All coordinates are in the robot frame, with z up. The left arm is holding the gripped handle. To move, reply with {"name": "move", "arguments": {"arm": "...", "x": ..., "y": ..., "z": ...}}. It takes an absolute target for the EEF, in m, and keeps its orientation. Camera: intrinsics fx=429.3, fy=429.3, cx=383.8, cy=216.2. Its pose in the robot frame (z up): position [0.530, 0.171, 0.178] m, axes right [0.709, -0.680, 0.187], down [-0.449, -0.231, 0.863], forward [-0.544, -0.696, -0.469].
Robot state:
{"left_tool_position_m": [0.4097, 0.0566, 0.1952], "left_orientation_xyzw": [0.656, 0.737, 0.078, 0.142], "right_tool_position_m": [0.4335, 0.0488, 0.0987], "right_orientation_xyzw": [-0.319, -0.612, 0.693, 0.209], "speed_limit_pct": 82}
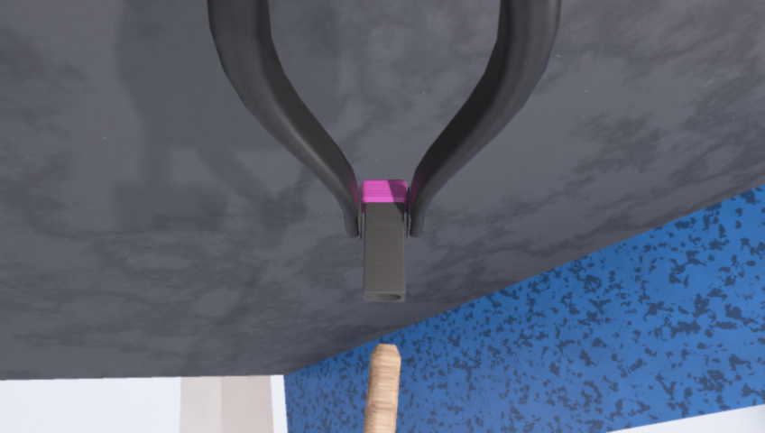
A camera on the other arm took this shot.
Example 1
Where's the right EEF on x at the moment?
0.4335
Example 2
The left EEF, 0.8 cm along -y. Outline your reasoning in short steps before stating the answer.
Now at [0.4097, 0.0566, 0.1952]
Move by [0.0000, -0.0080, 0.0000]
x: 0.4097 + 0.0000 = 0.4097
y: 0.0566 - 0.0080 = 0.0486
z: 0.1952 + 0.0000 = 0.1952
Answer: {"name": "move", "arguments": {"arm": "left", "x": 0.4097, "y": 0.0486, "z": 0.1952}}
